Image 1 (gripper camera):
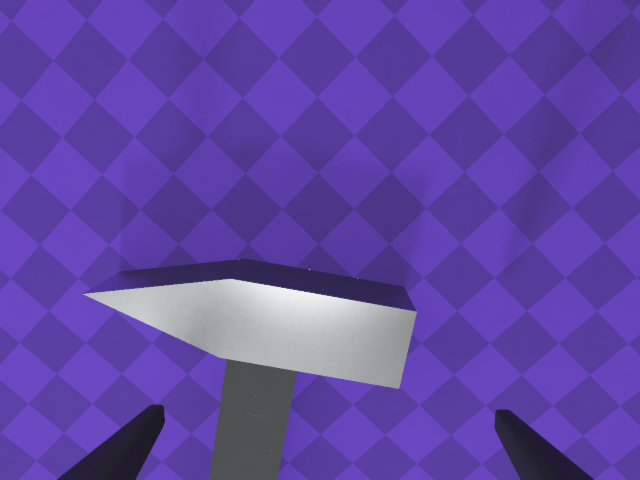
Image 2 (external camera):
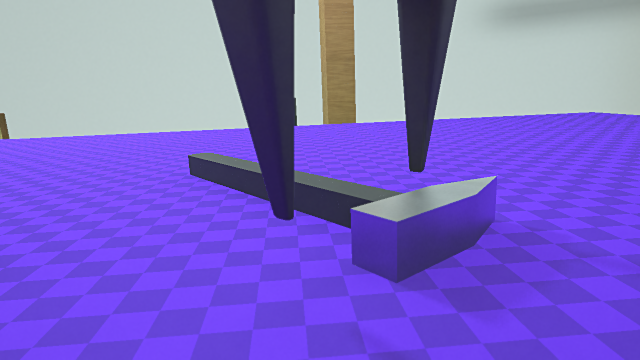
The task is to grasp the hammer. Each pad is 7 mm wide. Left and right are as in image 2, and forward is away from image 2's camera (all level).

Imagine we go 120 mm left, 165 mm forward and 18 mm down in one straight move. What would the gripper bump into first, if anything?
Nothing
